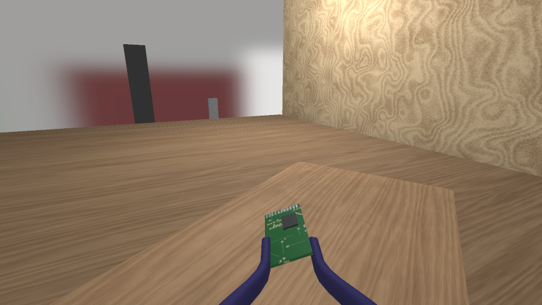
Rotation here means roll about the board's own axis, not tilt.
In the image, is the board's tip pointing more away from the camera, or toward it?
away
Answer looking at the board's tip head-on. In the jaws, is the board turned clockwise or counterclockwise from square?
clockwise
